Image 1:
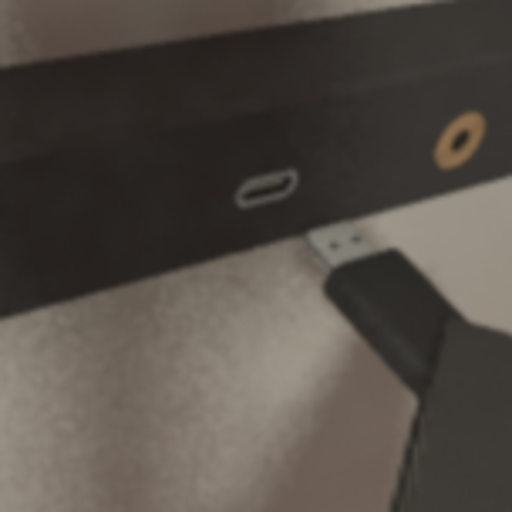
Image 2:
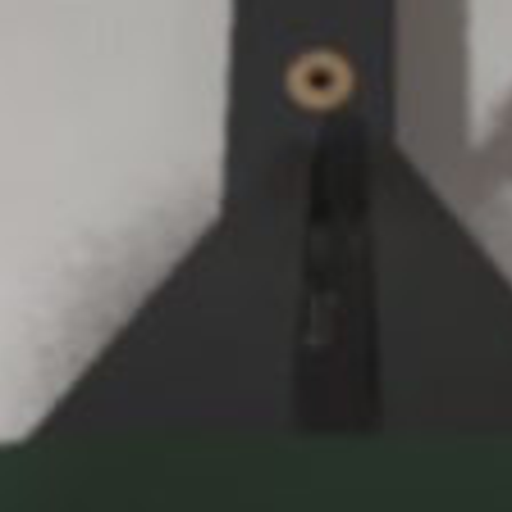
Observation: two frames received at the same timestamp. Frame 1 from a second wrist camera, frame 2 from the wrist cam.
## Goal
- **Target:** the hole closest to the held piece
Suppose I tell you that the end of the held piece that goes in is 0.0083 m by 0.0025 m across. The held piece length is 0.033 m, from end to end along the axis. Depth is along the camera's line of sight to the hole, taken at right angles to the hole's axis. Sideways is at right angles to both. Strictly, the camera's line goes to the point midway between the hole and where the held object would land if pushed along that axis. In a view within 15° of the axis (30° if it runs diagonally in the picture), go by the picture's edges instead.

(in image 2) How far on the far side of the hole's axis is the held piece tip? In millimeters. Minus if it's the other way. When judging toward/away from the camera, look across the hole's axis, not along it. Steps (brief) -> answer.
Image 2: tip at [317, 270], hole at [315, 310]
Image 1: tip at [326, 232], hole at [266, 188]
Let g be the gap along the axis, d the offset away from image 2's camera, and s the offset to the right in image 2
s ≈ 0.4 mm
In image 2 it looks 5.3 mm out along the axis: 0.36 g + 0.93 d = 5.3
In image 1 it looks 9.1 mm out along the axis: 0.81 g + 0.42 d + 0.4 s = 9.1
Solving: g = 10.1 mm, d = 1.8 mm
Answer: 1.8

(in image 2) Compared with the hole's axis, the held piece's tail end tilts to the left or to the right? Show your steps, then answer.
Tip at [317, 270]
30 mm back along its center line: [341, 170]
If it were straight, that would be at [315, 170]
The difference has a component of 26.3 px to the right
At about 8.84 px/mm, that's 26.3 / 8.84 = 3.0 mm
Its tail end leans asin(3.0 / 30) = 6° that way, so its tip points to the left
Answer: Right

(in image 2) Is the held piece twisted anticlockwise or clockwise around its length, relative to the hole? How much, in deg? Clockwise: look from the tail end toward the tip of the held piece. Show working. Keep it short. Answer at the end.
Across its tip, its midline runs from [307, 269] to [327, 270]
Matched to the hole, that would run from [307, 269] to [327, 270]
So it's rolled about 0°
Answer: 0°
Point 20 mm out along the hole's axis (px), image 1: [367, 280]
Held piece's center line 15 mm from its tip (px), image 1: [400, 313]
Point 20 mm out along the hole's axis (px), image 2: [314, 253]
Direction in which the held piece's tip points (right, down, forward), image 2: [-0.11, 0.50, 0.86]
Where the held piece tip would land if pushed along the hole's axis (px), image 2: [317, 298]
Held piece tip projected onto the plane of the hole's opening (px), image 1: [277, 187]
